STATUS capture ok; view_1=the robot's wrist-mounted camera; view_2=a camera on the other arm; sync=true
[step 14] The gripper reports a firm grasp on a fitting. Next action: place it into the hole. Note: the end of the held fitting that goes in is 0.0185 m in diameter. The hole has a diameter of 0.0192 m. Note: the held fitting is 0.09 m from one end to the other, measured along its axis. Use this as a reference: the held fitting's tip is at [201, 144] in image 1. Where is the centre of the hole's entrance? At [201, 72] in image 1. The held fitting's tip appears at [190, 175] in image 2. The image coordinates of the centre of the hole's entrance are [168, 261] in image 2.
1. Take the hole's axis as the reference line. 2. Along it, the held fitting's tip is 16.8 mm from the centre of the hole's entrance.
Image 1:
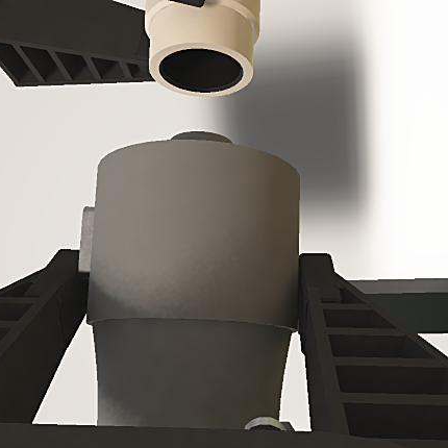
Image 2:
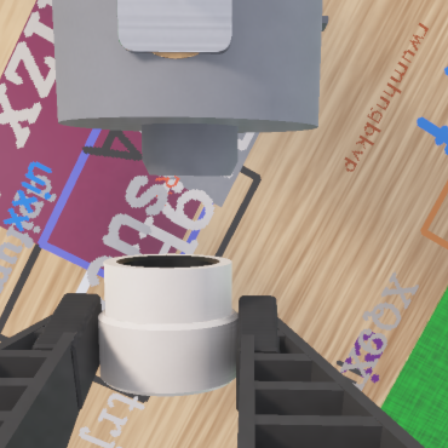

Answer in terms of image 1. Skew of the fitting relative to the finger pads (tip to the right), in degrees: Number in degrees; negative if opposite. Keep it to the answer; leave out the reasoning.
0
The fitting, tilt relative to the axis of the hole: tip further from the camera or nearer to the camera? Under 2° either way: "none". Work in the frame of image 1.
none
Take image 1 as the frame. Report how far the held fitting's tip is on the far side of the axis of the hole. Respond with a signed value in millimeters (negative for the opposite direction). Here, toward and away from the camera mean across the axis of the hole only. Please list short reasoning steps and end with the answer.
Image 1: tip at [201, 144], hole at [201, 72]
Image 2: tip at [190, 175], hole at [168, 261]
Let g be the gap along the axis, d the offset away from image 1's camera, and s the offset to the right in image 1
s ≈ 0.6 mm
In image 1 it looks 16.9 mm out along the axis: 0.87 g + 0.49 d = 16.9
In image 2 it looks 4.5 mm across the axis (right is positive): 0.97 d + 0.23 s = 4.5
Solving: g = 16.9 mm, d = 4.5 mm
Final answer: 4.5
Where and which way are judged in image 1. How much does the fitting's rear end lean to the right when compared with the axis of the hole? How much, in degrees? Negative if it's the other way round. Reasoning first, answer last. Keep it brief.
Tip at [201, 144]
50 mm back along its center line: [192, 346]
If it were straight, that would be at [195, 346]
The difference has a component of 2.8 px to the left
At about 4.28 px/mm, that's 2.8 / 4.28 = 0.7 mm
Its rear end leans asin(0.7 / 50) = 1° that way, so its tip points to the right
Final answer: -1
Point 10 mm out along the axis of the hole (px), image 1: [200, 110]
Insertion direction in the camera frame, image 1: [0.02, -0.99, 0.16]
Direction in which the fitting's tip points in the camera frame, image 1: [0.03, -0.99, 0.16]
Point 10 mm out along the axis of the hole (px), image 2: [167, 210]
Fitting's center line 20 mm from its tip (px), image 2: [189, 66]
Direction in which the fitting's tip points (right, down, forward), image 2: [-0.01, 0.97, 0.23]
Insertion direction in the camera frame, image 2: [-0.01, 0.98, 0.22]
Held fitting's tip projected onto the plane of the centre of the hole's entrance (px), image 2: [190, 261]
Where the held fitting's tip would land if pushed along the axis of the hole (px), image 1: [203, 81]
